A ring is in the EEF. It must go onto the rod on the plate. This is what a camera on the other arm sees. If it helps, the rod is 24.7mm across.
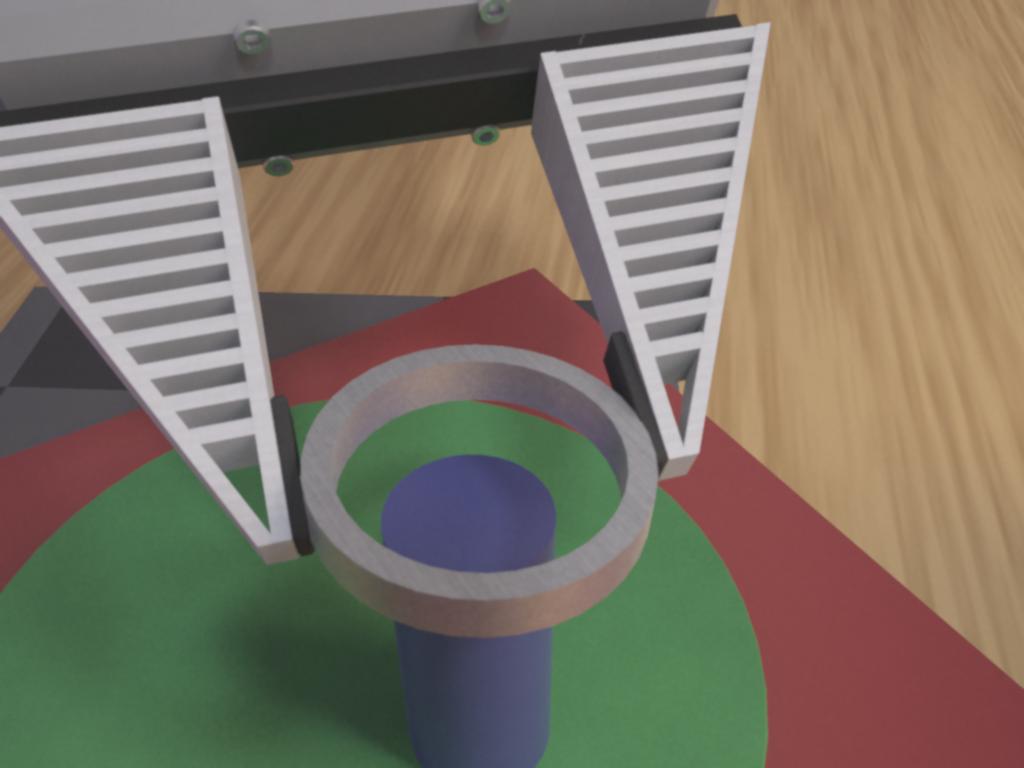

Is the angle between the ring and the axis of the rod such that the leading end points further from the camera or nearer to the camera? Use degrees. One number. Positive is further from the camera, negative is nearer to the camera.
1

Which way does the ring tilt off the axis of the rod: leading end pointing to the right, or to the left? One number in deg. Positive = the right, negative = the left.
-3

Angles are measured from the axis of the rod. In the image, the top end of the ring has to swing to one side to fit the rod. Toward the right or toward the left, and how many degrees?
Toward the left, 3°

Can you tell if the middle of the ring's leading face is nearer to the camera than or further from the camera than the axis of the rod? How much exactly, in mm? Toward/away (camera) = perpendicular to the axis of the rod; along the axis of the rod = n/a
Nearer, 10.4 mm
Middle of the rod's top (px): (468, 515)
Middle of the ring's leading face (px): (479, 494)
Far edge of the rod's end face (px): (466, 454)
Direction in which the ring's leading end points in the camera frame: [-0.05, 0.76, 0.65]
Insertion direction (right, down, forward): [0.01, 0.76, 0.64]
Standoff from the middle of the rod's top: 15.1 mm
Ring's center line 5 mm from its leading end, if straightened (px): (478, 465)
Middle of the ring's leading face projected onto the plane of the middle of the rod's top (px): (482, 573)
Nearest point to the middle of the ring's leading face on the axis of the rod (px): (464, 437)
